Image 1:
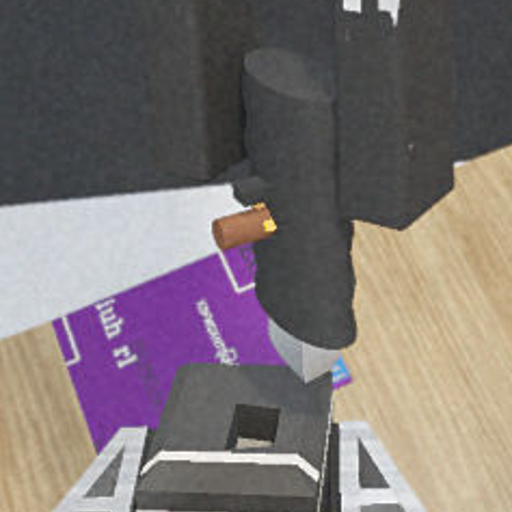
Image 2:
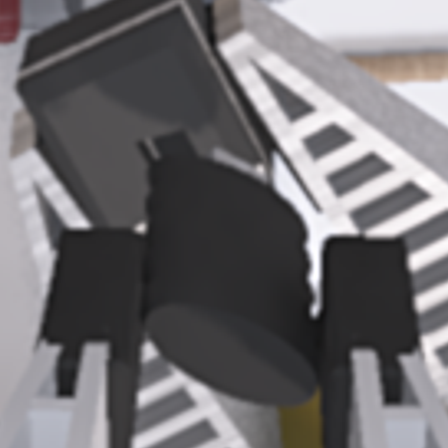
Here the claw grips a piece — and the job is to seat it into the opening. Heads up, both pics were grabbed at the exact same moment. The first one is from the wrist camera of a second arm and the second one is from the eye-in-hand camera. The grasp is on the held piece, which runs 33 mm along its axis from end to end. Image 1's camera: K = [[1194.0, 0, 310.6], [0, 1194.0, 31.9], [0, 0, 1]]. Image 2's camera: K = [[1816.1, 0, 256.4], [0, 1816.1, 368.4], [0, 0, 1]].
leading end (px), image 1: (307, 364)
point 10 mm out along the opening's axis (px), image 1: (249, 344)
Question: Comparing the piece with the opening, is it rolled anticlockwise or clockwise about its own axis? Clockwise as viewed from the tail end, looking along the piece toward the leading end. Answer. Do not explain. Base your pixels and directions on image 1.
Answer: anticlockwise
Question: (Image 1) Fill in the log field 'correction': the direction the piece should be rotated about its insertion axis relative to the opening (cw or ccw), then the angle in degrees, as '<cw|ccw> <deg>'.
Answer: cw 34
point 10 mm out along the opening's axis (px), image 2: (172, 209)
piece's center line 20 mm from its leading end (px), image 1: (298, 192)
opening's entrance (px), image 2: (175, 164)
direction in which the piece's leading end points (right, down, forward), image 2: [-0.02, -0.54, 0.84]
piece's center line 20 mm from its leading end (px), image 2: (230, 277)
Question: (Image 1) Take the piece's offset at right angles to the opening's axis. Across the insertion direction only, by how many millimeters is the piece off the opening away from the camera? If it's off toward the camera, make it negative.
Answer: -1 mm
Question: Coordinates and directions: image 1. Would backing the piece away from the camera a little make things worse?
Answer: No
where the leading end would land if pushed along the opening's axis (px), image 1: (309, 426)
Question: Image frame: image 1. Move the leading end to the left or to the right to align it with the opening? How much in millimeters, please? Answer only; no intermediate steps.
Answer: left, 6 mm
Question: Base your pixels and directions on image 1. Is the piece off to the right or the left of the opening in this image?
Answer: The right
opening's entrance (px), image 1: (254, 426)
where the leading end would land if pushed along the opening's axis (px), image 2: (228, 139)
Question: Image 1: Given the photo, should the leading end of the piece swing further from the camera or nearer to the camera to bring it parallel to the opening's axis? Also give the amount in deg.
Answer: nearer, 2 deg
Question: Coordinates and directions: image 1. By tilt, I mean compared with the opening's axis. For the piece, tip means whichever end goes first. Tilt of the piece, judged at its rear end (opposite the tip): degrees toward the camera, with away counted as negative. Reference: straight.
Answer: 2°
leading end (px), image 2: (228, 172)
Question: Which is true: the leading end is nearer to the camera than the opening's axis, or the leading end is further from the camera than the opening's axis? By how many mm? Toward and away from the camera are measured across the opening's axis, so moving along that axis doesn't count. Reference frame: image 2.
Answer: nearer, 3 mm
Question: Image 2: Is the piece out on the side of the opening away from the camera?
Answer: No
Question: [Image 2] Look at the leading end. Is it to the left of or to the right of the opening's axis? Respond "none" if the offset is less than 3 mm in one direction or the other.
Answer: right
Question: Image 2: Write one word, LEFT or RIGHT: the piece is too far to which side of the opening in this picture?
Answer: RIGHT
